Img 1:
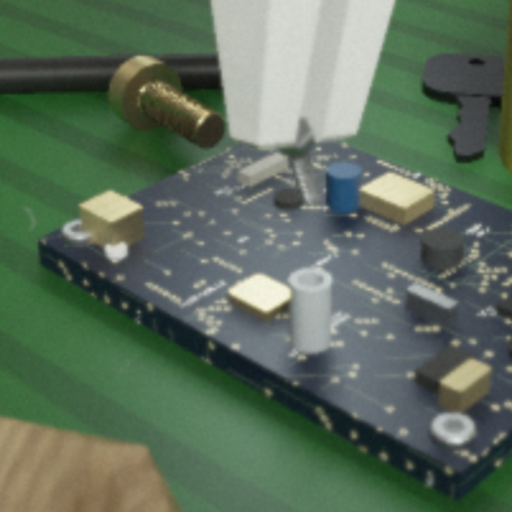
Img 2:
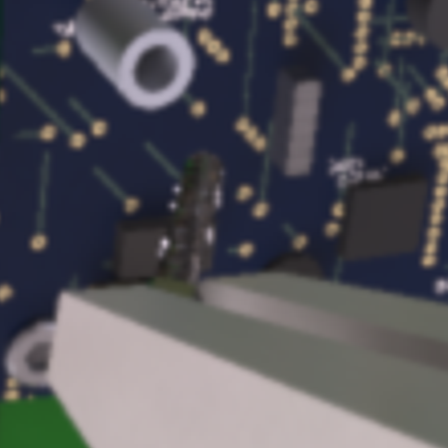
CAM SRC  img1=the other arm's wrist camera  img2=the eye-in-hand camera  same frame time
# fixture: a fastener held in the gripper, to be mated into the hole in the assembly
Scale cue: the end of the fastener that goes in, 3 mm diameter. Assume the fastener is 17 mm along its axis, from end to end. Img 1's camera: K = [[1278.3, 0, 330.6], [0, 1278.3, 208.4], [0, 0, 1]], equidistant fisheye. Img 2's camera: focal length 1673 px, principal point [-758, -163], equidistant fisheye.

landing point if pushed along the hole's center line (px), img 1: [309, 288]
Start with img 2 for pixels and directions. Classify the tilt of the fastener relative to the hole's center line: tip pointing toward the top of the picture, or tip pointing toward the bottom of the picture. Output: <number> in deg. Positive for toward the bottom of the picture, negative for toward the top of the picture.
-17
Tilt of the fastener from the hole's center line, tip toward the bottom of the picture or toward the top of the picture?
up
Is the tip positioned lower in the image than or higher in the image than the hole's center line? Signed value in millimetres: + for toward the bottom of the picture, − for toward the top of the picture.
1.7
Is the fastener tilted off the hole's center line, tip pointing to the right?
yes
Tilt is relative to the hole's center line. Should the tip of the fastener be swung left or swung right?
It should be swung left.
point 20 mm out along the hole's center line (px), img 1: [311, 160]
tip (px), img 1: [310, 197]
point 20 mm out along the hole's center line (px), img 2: [255, 171]
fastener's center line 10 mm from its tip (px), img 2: [181, 261]
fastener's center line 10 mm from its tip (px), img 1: [300, 160]
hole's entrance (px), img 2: [156, 68]
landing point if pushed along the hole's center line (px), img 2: [132, 89]
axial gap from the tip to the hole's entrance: 15.4 mm
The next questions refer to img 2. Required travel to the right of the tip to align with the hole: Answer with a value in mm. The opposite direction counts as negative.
1.8
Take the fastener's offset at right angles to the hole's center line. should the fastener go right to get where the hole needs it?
yes
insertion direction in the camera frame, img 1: [-0.01, 0.87, 0.49]
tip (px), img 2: [204, 168]
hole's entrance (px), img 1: [310, 279]
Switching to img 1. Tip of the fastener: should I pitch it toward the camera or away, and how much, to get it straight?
Toward, 31°
